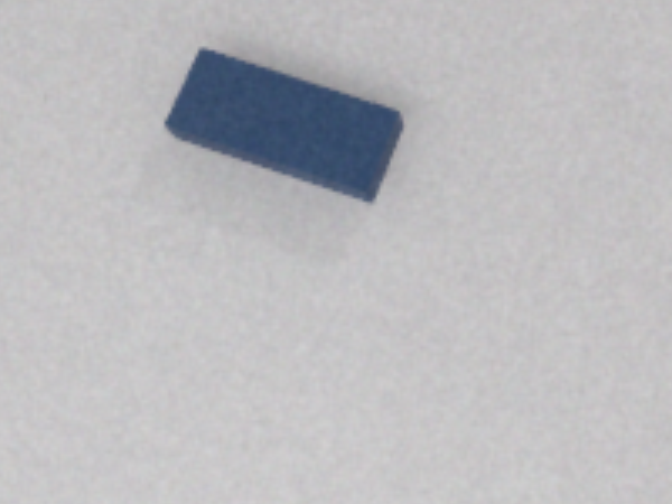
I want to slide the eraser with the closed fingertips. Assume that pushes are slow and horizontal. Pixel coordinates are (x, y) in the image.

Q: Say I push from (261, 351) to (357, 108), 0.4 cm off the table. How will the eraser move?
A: It slides, and turns counterclockwise by about 50° (seen from above).
